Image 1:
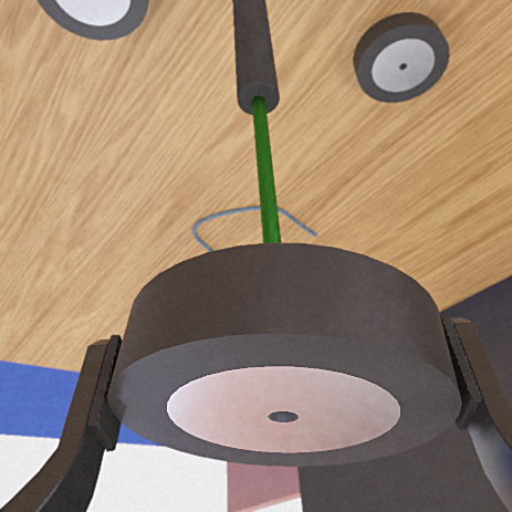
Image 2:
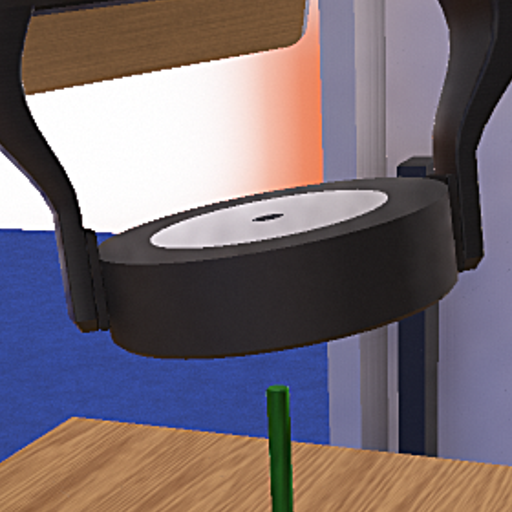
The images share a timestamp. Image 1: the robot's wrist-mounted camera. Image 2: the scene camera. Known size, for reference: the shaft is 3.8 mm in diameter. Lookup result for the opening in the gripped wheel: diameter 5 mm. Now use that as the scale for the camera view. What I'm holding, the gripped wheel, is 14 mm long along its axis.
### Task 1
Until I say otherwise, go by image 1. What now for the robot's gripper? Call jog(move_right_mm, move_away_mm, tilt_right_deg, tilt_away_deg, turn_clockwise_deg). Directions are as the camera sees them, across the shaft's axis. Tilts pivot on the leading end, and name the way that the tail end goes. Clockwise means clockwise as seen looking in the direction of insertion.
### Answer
jog(-0.6, -2.8, 6, 4, 0)
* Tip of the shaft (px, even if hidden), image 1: (273,259)
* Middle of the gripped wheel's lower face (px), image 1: (283,333)
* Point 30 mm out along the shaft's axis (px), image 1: (289,424)
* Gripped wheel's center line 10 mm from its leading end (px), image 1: (283,389)
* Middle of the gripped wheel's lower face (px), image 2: (282,307)
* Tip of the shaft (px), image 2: (277,387)
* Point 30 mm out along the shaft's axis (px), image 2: (269,204)
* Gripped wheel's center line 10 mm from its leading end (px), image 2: (272,245)
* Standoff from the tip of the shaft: 14 mm
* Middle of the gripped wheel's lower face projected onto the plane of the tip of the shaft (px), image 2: (285,392)
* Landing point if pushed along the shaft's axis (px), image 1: (277,266)
